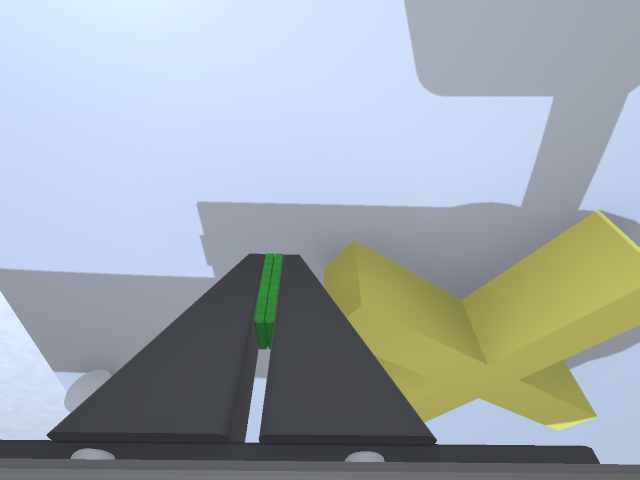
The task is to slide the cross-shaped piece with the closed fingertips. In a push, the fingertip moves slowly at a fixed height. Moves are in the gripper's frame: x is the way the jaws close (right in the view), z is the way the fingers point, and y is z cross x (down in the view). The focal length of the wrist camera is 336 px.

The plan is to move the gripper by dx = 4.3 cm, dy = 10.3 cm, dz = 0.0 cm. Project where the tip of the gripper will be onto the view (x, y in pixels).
(381, 426)

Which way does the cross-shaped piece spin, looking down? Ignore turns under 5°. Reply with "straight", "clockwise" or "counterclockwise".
counterclockwise
